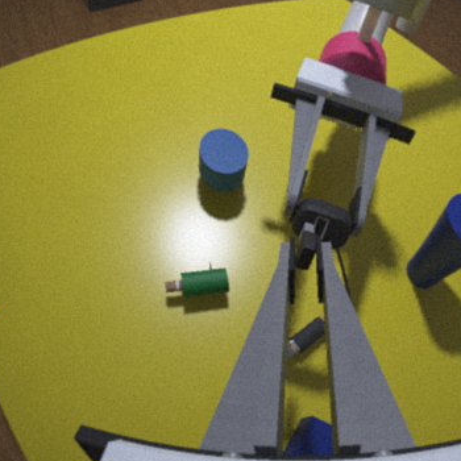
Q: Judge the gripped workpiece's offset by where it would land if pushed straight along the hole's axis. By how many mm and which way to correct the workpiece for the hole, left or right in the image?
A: 7 mm right
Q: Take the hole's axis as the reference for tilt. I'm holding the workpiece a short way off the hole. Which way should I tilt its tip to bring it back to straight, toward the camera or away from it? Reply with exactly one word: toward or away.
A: away
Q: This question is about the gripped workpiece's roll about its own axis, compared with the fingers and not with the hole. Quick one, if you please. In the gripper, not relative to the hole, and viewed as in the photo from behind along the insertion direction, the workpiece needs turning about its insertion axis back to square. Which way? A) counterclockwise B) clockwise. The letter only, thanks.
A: A
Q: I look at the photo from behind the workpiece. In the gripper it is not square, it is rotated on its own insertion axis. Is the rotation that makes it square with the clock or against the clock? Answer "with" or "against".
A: against
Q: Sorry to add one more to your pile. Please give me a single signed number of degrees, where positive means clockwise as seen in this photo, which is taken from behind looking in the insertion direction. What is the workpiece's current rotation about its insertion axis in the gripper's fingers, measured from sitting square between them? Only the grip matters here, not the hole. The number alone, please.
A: 20
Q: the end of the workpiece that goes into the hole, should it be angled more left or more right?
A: right
